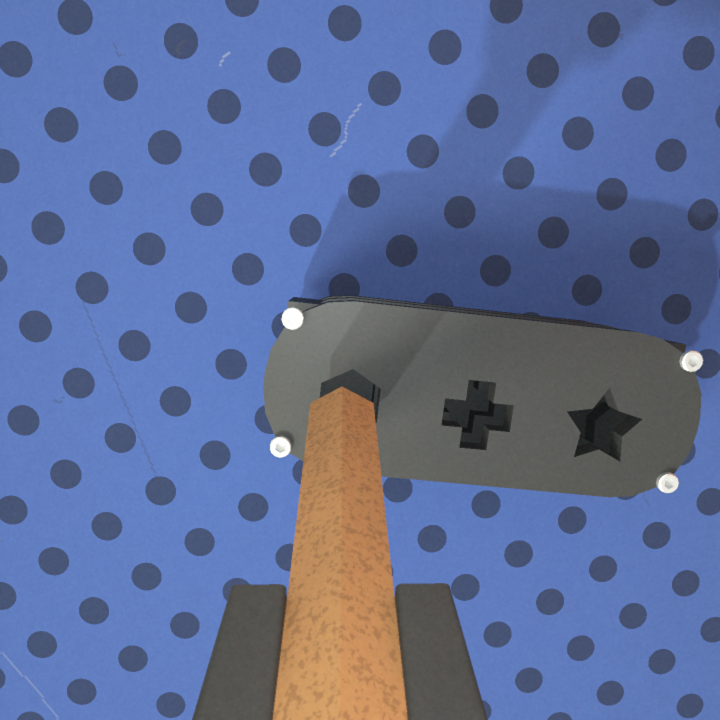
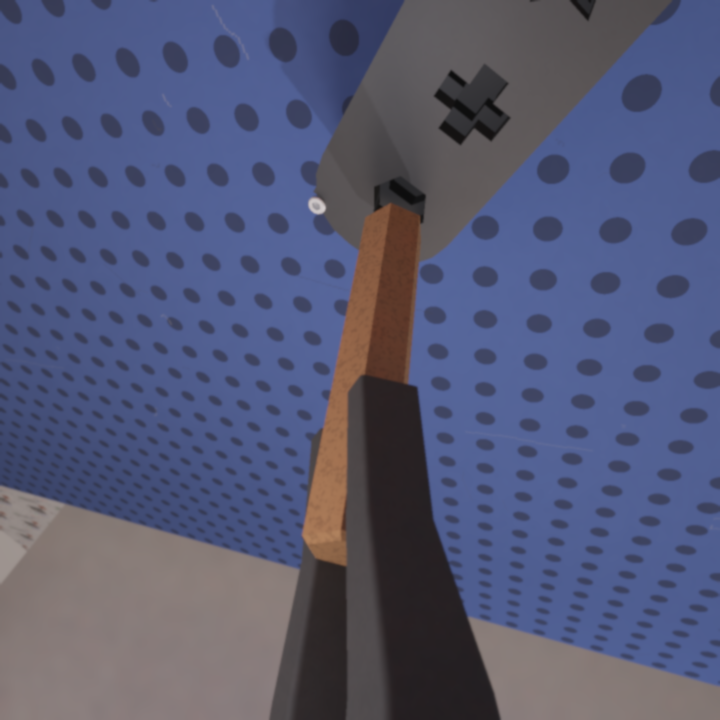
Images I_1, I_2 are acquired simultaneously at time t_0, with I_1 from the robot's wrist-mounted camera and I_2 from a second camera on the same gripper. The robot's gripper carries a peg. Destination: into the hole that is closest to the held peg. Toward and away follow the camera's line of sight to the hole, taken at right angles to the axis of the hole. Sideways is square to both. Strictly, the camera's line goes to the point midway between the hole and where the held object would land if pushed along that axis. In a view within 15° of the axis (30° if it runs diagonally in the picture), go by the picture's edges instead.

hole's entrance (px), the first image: (349, 402)
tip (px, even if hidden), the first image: (341, 416)
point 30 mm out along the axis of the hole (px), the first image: (353, 437)
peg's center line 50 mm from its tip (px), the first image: (341, 567)
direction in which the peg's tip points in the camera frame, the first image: [-0.03, -0.37, 0.93]
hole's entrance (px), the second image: (399, 204)
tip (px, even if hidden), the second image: (393, 226)
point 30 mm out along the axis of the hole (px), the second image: (364, 266)
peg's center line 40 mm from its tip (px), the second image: (377, 339)
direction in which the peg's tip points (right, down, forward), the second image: [0.13, -0.78, 0.61]
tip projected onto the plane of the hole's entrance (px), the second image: (401, 213)
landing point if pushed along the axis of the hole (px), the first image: (341, 409)
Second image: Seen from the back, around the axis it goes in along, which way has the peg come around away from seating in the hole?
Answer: Counterclockwise
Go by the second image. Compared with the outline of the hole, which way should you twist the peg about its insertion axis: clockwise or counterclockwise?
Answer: Twist it clockwise.
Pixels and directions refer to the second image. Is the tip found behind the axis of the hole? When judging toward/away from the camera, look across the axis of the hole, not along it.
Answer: yes
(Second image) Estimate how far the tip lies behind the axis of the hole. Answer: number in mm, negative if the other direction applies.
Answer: 2
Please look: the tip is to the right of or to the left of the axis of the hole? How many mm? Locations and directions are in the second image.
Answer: right, 2 mm
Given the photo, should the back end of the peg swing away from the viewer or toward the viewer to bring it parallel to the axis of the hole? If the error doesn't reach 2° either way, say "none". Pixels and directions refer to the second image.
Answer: none
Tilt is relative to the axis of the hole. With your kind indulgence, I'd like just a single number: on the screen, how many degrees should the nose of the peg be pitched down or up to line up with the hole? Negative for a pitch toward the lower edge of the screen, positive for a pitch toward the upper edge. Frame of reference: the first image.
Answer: -13°
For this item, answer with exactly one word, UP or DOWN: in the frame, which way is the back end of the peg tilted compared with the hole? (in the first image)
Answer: DOWN
